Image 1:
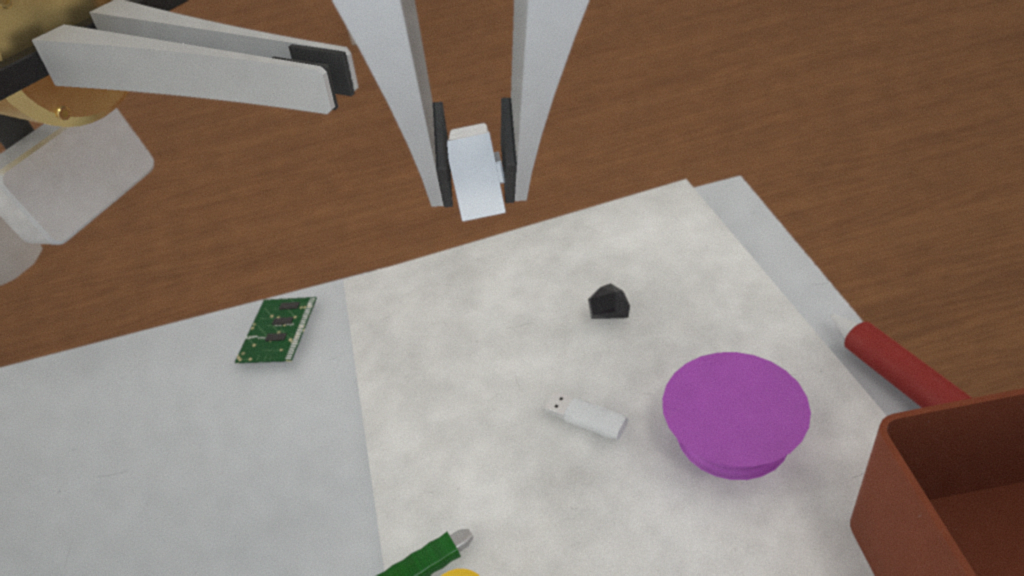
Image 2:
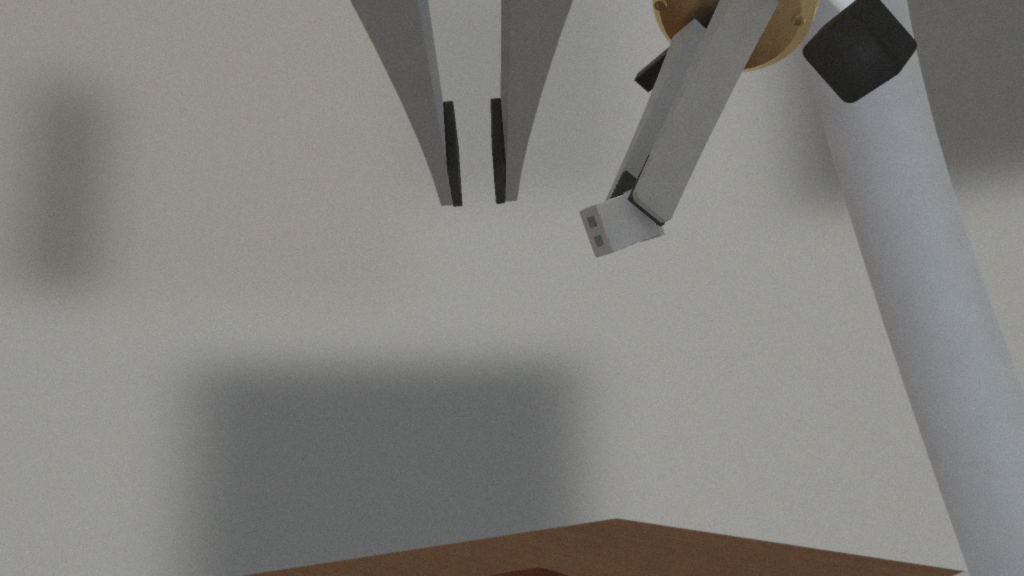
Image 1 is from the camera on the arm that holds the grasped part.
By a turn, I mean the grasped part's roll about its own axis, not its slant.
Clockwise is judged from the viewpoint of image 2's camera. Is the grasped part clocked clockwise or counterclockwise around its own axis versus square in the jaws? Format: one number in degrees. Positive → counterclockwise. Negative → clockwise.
-8
